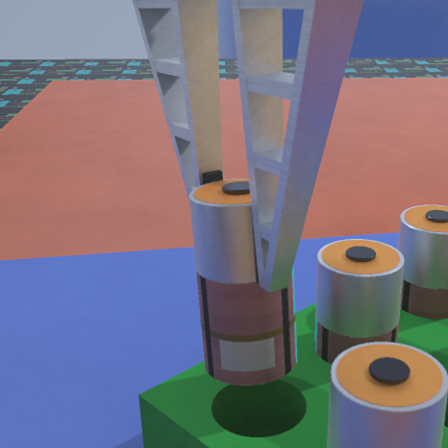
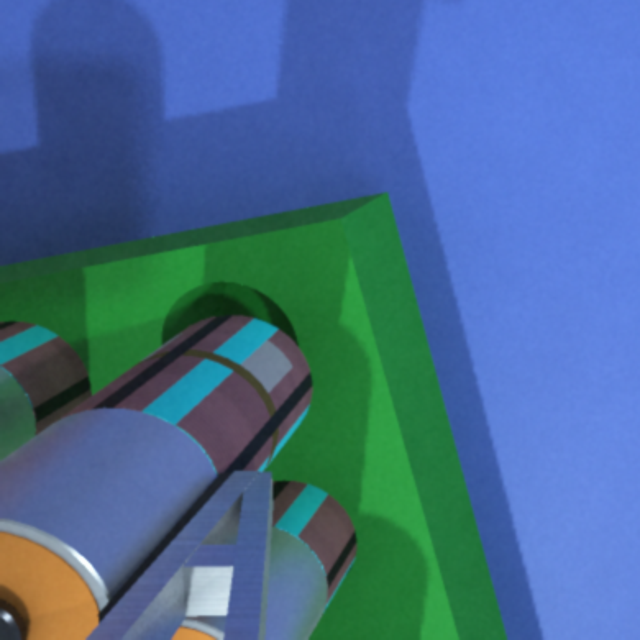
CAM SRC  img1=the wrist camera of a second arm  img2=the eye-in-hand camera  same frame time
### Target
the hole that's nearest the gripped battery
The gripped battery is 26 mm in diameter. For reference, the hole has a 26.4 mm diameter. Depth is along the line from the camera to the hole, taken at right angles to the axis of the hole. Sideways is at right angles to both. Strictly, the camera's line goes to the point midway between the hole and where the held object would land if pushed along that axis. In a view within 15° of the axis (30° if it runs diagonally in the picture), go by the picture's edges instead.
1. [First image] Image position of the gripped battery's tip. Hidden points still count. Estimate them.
(251, 361)
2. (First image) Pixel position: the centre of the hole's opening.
(259, 405)
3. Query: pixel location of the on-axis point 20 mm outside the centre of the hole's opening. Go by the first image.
(258, 344)
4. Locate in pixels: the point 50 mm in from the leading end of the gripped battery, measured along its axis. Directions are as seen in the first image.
(239, 190)
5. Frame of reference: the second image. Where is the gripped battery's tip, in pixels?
(237, 383)
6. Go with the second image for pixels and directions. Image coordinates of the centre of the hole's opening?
(230, 347)
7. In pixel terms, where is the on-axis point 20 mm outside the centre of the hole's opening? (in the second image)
(151, 404)
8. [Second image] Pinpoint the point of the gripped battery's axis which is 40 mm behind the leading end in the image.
(58, 556)
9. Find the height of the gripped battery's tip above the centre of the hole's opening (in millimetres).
9.6 mm
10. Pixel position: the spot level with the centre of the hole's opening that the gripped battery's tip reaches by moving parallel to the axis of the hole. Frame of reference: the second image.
(268, 357)
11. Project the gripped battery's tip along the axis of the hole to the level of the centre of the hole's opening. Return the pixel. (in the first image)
(251, 389)
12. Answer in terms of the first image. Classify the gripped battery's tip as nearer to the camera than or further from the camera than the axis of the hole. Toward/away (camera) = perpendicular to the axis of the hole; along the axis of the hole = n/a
further
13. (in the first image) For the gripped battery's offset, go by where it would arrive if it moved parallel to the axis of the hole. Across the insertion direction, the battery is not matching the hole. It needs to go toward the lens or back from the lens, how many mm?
Toward the lens, 7.3 mm.
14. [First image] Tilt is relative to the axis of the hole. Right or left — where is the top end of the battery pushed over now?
It is pushed over to the left.
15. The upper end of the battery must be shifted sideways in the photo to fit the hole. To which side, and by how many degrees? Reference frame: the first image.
Right, 3°
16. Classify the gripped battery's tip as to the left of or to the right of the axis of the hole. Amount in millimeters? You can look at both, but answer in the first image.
left, 2.1 mm
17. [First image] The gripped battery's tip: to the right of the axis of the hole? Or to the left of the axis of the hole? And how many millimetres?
left, 2.1 mm
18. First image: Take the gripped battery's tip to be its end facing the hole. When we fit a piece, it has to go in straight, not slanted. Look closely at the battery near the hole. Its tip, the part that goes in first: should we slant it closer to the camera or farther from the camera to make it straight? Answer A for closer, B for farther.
B
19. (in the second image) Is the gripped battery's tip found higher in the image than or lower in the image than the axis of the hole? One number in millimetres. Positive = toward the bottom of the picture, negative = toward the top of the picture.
+6.0
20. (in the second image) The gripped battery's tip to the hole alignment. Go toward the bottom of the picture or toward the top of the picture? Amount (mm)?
up, 6.0 mm
